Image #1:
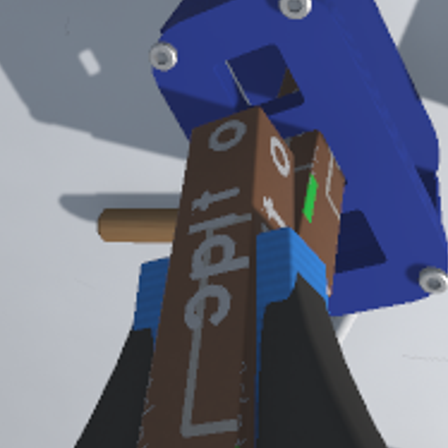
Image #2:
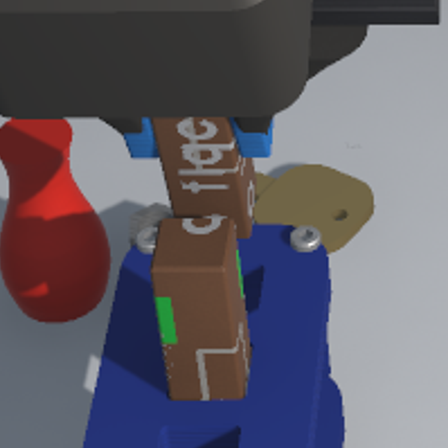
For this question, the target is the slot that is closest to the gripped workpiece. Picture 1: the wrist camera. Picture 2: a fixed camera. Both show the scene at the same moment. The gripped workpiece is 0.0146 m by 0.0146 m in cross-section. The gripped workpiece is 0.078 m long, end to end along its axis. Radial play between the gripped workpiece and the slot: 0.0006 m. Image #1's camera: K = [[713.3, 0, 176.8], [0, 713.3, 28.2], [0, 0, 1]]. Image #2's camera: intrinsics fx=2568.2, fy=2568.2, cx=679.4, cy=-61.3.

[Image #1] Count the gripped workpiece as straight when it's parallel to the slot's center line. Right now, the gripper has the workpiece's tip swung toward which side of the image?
Left
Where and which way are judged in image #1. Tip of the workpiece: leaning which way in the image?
Left
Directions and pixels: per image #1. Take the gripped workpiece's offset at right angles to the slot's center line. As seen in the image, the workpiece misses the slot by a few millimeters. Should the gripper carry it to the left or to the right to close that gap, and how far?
To the left, 1.0 mm
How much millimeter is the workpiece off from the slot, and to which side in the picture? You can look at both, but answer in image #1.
1.0 mm to the right
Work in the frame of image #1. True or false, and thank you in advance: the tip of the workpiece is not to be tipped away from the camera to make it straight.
False
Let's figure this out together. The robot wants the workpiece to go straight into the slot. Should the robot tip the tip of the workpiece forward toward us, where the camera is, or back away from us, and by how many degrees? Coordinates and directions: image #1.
Back away from us, 10 degrees.
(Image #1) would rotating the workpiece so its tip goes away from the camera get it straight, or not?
yes
